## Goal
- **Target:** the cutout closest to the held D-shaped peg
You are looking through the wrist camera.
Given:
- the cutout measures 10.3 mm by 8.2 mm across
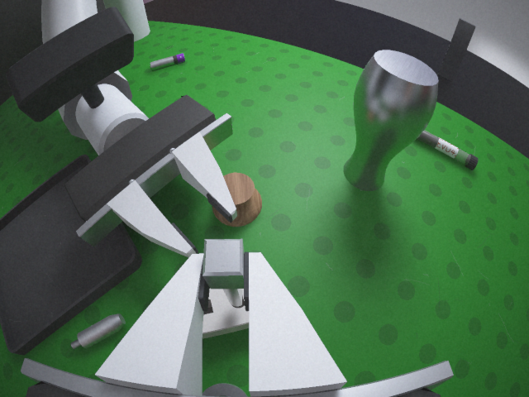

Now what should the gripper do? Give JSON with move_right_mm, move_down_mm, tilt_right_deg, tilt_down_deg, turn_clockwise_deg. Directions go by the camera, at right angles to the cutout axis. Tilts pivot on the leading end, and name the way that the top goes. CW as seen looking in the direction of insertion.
{"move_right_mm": -0.4, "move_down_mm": -1.4, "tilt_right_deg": 0, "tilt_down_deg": 1, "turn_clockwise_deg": -13}

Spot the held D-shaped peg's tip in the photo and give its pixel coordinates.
(237, 297)

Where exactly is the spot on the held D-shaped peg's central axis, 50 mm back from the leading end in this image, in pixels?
(225, 265)

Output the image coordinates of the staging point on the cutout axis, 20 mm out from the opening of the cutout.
(234, 291)

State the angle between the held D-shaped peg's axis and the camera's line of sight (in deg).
15 deg

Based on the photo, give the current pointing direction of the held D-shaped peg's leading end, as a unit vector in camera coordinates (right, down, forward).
[-0.02, 0.57, 0.82]

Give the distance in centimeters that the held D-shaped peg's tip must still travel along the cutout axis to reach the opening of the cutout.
Can't tell exactly when looking along the axis: roughly 0.60 to 2.30 cm. A side view would settle it.

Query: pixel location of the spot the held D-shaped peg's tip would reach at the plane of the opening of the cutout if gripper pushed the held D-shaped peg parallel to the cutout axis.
(238, 301)
